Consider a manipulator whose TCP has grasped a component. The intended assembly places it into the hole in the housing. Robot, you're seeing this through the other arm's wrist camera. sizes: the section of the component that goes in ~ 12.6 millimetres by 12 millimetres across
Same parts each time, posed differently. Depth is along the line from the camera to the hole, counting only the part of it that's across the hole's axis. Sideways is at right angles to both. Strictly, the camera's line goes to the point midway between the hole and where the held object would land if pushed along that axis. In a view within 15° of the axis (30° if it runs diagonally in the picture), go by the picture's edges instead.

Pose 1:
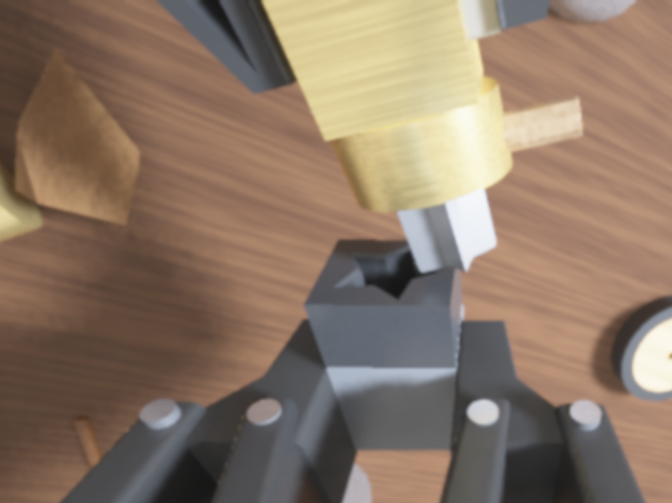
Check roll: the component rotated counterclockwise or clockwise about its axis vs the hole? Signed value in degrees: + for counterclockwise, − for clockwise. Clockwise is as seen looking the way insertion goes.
0
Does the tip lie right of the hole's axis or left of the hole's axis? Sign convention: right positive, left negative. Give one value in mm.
+10.9
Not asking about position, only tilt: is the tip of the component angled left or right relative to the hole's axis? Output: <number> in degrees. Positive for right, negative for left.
+12

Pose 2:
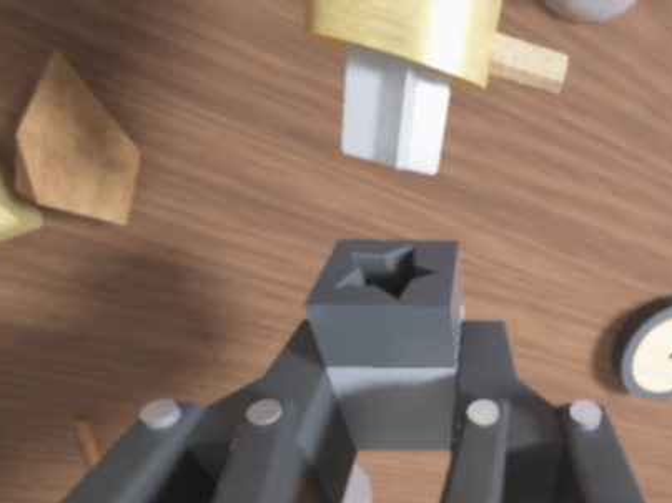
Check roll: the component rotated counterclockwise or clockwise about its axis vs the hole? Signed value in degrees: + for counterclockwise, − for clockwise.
0
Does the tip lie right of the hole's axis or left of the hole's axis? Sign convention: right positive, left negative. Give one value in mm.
+2.6
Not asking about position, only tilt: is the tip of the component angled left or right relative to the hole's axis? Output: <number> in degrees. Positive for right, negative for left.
-16

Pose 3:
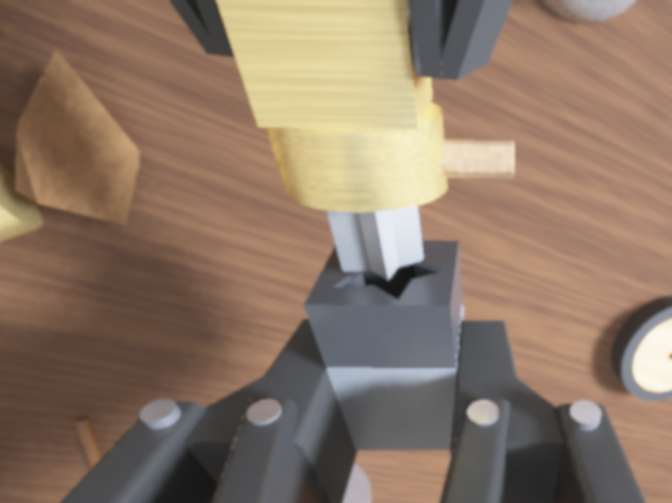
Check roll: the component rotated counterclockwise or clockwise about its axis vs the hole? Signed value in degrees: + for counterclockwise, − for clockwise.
0
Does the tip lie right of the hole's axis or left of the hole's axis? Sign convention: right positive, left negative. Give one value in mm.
-0.7
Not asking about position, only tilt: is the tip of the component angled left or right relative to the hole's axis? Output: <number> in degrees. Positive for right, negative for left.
0

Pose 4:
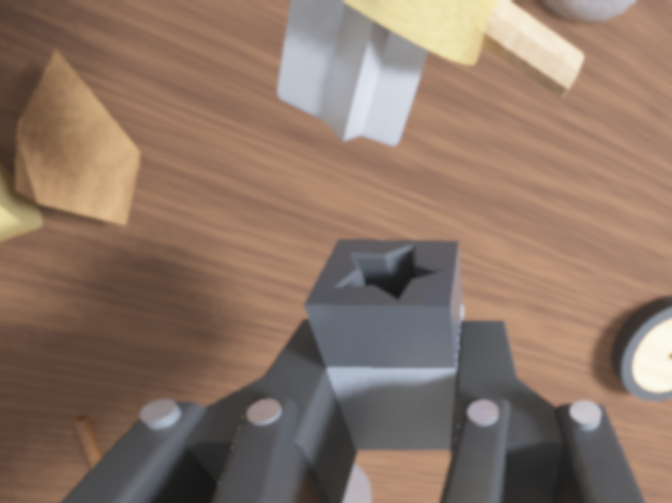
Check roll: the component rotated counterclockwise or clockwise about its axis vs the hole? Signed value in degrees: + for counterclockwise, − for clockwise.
-1
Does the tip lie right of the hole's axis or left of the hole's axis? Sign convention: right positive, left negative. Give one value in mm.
-2.4
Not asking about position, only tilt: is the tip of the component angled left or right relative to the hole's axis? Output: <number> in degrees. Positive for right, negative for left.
-26

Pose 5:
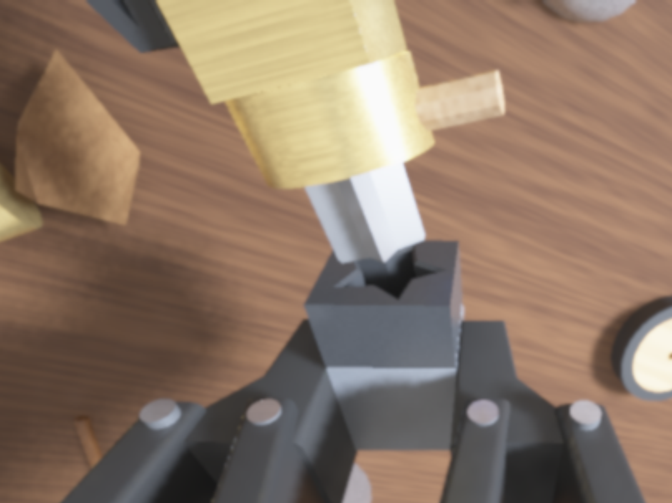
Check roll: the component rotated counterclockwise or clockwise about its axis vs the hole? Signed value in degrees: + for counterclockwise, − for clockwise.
-4
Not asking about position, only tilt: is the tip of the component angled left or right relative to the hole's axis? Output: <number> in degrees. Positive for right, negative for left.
+10

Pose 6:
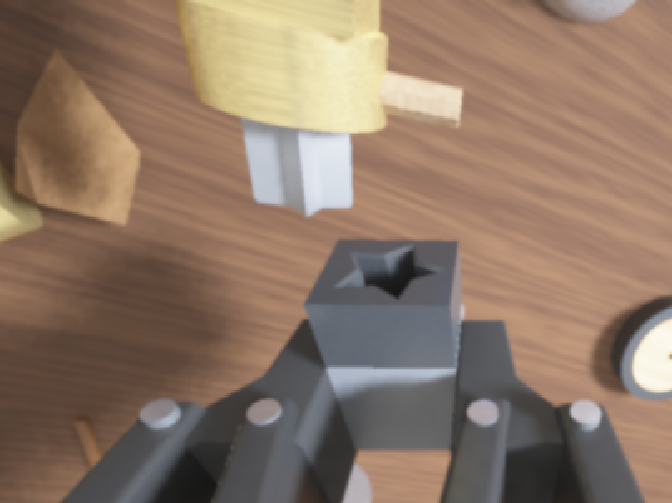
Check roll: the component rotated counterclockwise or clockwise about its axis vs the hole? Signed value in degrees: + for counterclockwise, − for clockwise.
+1
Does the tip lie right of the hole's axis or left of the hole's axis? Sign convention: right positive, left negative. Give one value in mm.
-9.7
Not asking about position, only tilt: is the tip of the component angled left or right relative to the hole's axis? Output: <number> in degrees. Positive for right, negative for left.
-10

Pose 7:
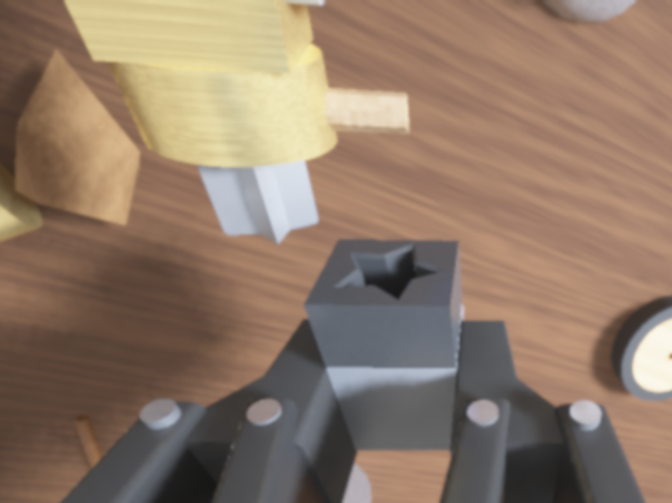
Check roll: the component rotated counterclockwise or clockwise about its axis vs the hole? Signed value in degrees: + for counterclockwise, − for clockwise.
+7
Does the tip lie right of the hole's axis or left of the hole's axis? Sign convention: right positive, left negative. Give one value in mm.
-15.0
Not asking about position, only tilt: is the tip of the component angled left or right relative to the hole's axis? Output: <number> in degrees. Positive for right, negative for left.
-3

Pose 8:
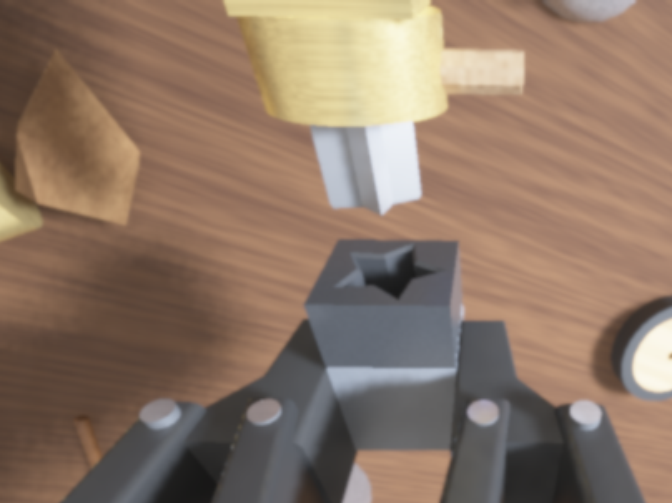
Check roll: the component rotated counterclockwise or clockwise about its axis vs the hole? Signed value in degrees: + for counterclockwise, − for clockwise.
0
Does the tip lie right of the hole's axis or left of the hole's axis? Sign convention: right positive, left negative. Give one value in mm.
0.0
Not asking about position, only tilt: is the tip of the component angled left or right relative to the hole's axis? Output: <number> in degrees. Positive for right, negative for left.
0
